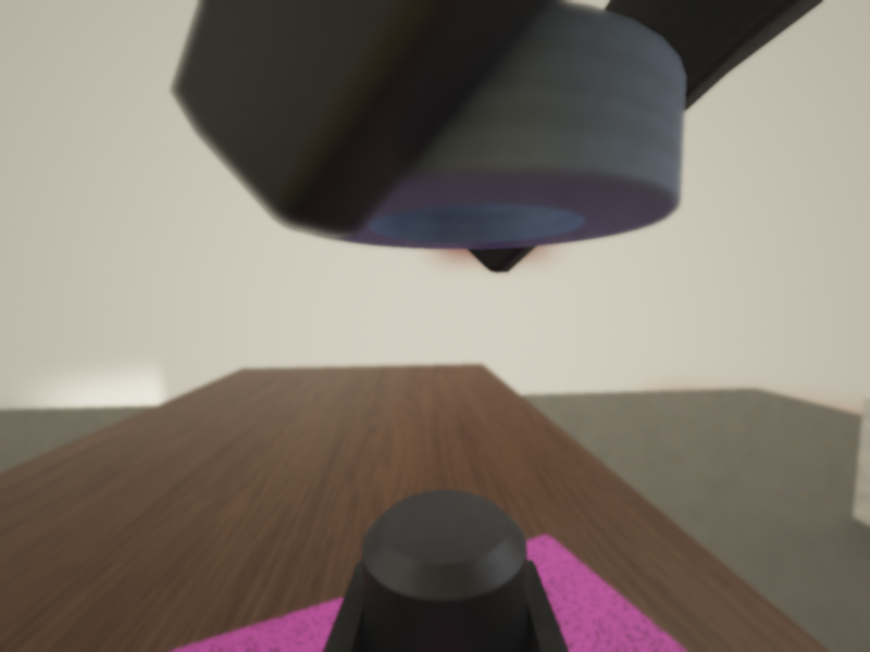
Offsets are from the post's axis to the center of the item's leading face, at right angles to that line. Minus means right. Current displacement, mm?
-3 mm

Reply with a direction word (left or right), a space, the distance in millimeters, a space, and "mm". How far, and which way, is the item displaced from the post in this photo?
right 3 mm

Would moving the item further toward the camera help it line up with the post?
No

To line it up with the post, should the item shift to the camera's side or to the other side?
the other side
